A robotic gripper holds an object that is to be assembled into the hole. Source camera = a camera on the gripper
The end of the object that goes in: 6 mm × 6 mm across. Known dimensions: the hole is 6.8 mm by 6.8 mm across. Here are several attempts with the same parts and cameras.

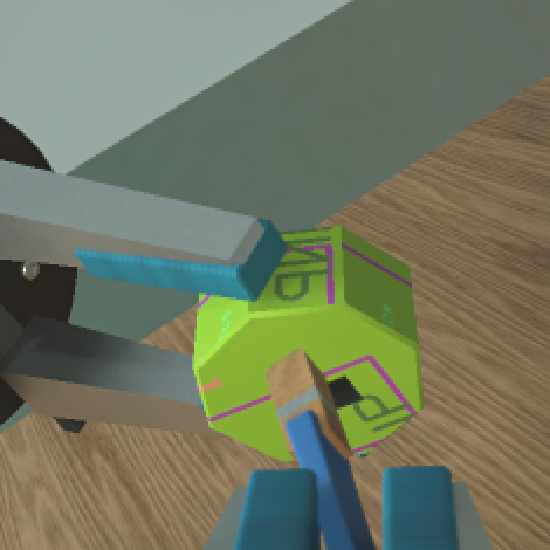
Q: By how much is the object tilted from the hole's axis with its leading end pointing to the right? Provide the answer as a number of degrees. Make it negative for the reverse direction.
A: -12

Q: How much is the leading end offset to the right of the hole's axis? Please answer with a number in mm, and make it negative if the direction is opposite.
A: -6.6

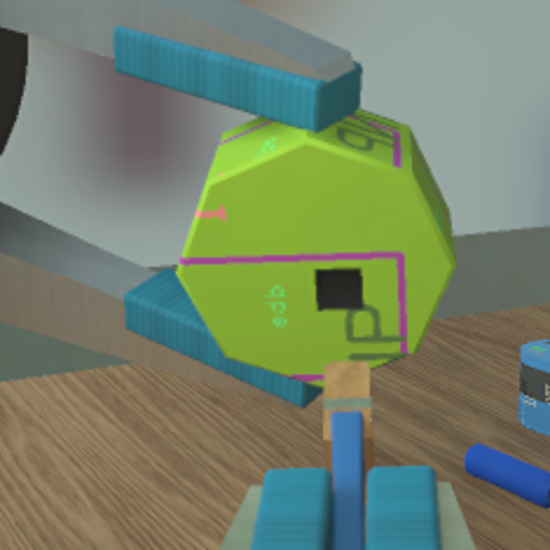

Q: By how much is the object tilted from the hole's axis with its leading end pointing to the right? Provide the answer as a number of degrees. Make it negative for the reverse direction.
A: -2

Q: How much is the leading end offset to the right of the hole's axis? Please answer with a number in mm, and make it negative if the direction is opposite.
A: 1.9

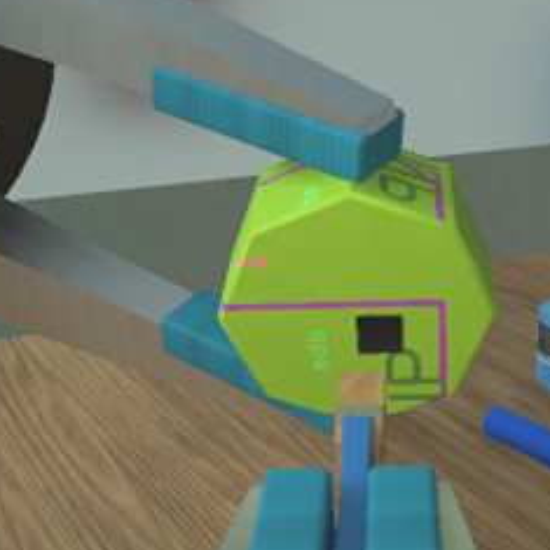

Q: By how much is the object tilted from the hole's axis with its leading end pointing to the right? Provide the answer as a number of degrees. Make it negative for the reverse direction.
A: 1

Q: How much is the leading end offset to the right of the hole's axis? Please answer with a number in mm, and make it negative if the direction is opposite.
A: -2.2

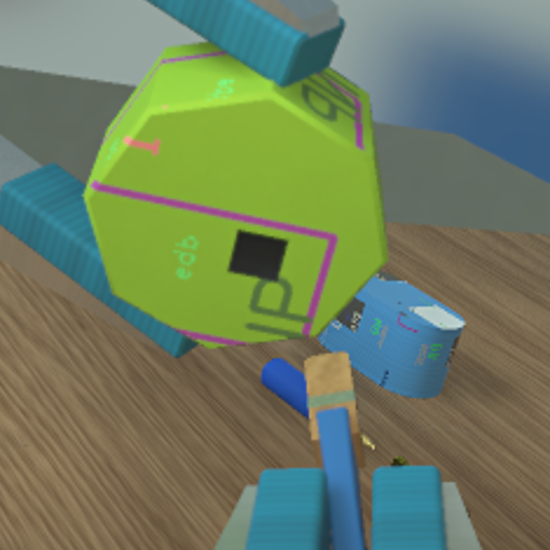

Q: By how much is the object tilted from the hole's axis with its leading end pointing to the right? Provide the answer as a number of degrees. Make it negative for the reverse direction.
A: -4

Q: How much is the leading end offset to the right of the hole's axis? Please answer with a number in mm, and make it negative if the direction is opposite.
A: 10.1
